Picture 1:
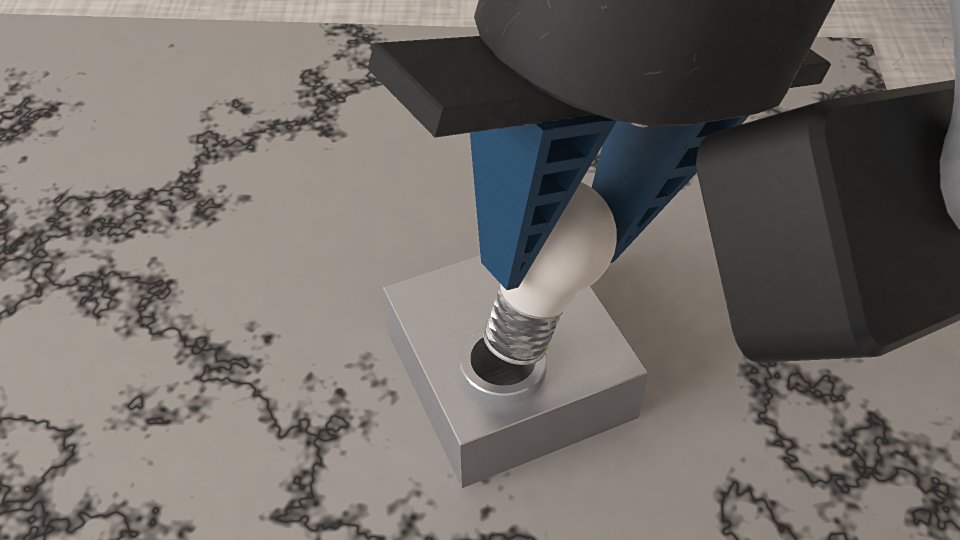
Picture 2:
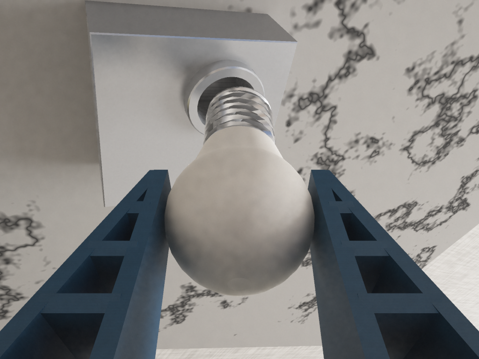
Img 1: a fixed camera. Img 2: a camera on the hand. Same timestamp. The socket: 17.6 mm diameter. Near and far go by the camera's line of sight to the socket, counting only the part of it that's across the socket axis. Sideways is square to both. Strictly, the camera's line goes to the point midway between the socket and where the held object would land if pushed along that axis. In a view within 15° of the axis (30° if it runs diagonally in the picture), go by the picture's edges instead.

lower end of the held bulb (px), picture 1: [513, 343]
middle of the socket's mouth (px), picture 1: [503, 358]
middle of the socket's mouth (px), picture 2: [227, 105]
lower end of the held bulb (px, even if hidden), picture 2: [239, 114]
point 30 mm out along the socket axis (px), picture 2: [267, 173]
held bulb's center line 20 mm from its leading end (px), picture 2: [239, 166]
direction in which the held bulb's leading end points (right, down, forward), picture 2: [0.00, -0.69, 0.72]
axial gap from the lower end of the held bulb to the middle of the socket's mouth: 11.1 mm
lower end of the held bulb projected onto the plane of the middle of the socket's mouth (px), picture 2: [226, 92]
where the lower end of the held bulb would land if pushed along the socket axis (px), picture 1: [513, 368]

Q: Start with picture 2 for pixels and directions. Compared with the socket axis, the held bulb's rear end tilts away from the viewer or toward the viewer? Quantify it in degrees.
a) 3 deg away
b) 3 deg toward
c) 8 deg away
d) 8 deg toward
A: d

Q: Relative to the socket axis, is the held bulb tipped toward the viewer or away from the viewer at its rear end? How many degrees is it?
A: 8 deg toward

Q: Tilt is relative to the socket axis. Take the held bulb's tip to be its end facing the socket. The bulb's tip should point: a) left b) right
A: a

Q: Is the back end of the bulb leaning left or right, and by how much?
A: Left, 17°

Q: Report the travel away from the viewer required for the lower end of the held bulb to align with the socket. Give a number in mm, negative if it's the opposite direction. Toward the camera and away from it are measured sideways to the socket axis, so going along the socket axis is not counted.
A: 3.8
